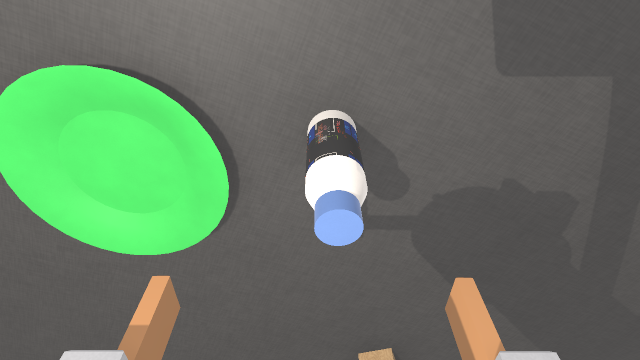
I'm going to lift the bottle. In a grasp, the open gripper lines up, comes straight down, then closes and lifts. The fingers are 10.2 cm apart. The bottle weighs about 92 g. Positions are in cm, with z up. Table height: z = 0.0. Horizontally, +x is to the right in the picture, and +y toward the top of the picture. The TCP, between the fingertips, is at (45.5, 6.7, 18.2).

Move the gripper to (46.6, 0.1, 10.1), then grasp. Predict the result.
The fingers miss it, and close on air.
